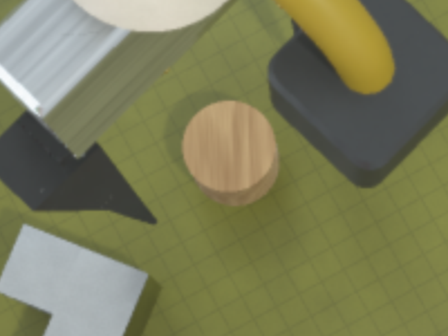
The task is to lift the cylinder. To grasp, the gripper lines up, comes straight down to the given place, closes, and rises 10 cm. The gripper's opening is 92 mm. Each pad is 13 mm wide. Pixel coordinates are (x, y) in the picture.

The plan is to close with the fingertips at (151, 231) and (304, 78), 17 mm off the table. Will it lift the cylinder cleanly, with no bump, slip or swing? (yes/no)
yes
